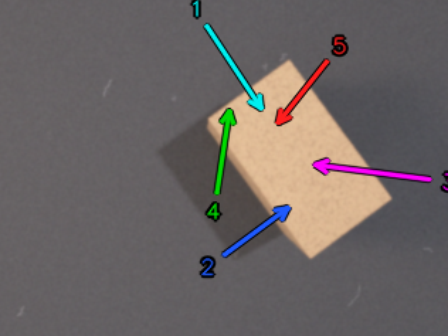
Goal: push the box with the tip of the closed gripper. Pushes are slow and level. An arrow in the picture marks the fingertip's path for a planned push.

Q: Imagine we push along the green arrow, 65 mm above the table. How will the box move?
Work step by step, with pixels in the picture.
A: The push goes from (216, 192) to (229, 111).
In the picture, it goes mostly up.
The center of mass is at (286, 158). Projected to the push's height, it's at (294, 158).
The push's line passes left of the center of mass.
Pushing up, left of the center of mass, turns it clockwise.
Answer: It slides, and turns clockwise by about 20° (seen from above).
